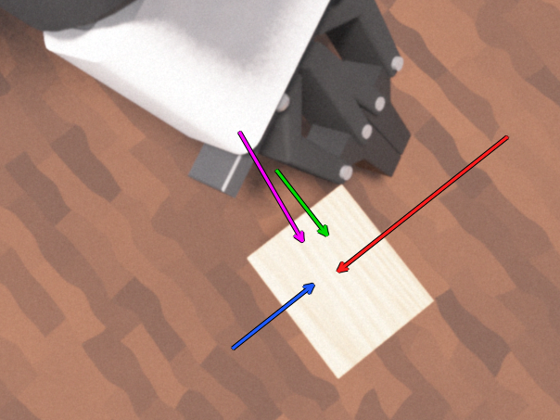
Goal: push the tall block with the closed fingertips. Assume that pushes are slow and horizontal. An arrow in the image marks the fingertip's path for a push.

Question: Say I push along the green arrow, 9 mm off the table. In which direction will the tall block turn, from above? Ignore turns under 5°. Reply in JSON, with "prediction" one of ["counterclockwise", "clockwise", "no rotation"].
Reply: {"prediction": "clockwise"}
